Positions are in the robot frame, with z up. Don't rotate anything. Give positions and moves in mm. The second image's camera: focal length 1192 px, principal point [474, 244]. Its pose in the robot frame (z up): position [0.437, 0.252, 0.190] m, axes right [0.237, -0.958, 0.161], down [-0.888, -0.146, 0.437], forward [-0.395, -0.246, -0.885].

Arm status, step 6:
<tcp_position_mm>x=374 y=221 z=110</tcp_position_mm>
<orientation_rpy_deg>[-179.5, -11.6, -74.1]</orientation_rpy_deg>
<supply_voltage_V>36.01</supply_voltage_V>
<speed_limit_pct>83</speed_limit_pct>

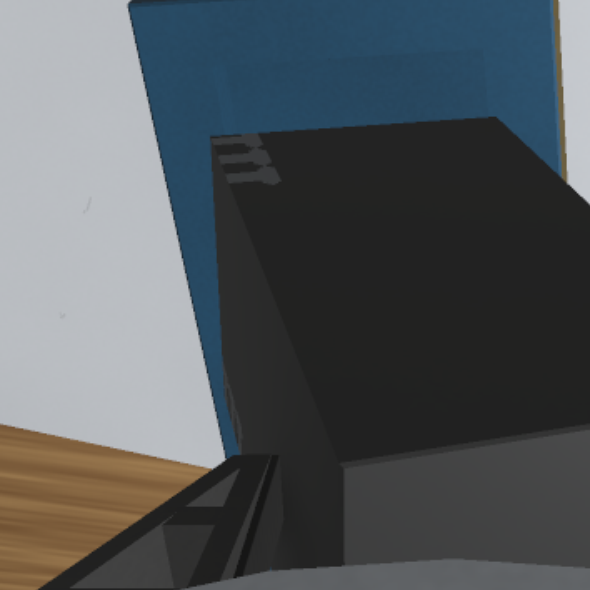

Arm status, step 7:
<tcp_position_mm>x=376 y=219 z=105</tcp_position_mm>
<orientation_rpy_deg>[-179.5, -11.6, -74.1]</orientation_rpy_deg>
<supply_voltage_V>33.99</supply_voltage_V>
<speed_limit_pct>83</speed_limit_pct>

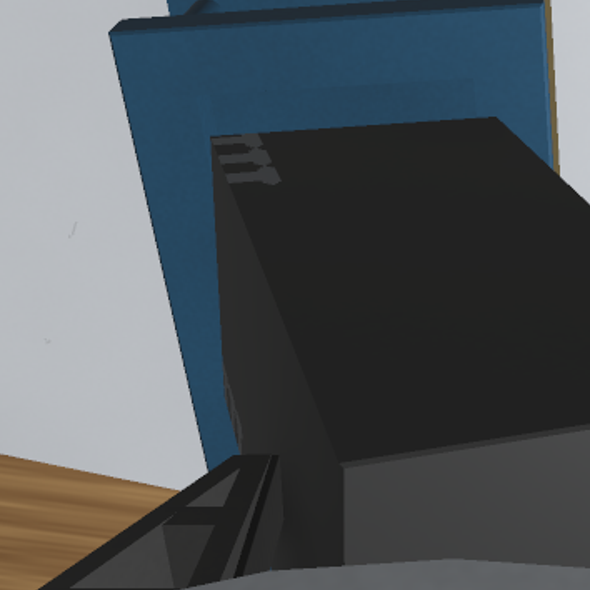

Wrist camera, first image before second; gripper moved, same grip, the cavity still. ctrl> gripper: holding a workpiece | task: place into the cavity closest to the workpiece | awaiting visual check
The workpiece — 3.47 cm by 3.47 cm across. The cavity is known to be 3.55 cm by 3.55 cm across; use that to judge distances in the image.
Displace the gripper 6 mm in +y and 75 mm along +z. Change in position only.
x=0 y=6 z=75

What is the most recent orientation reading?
[-179.5, -11.6, -74.1]

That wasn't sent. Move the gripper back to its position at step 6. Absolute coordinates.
x=374 y=221 z=110

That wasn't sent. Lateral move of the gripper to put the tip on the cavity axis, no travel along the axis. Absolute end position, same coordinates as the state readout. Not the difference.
x=376 y=221 z=105
